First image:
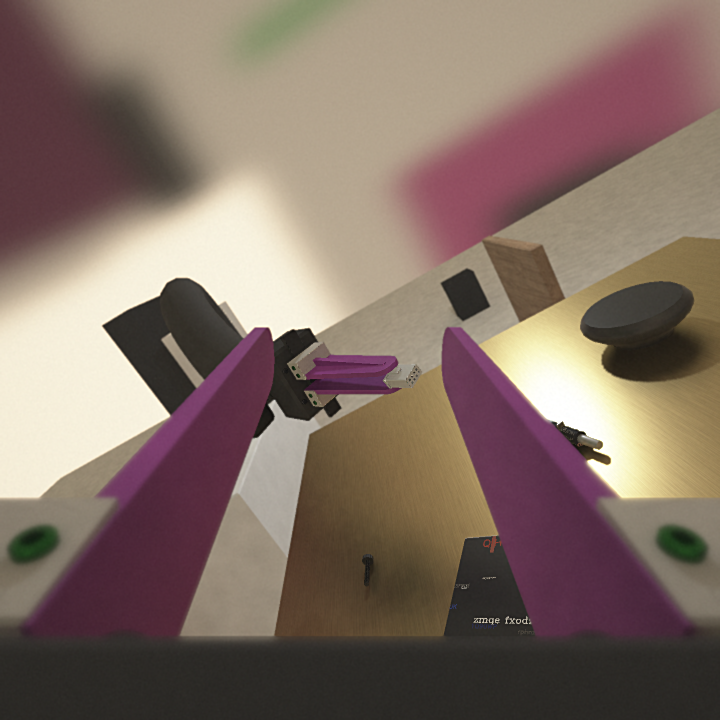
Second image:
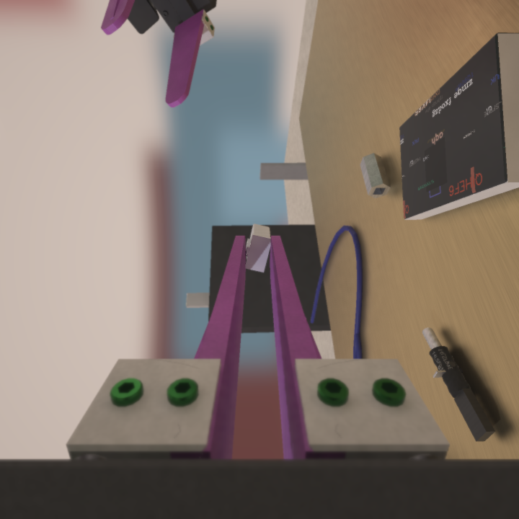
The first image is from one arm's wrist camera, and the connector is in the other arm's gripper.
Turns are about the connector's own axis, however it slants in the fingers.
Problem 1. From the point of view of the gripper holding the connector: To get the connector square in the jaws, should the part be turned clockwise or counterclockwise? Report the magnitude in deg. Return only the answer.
13 deg counterclockwise
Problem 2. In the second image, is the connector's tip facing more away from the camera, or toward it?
away
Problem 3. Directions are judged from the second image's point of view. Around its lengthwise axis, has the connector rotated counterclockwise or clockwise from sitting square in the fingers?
clockwise
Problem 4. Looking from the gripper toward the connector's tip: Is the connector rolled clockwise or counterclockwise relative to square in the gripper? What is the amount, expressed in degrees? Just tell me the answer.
13 deg clockwise
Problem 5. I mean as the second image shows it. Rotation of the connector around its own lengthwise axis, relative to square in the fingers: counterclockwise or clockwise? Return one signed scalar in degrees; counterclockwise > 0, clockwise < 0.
-13
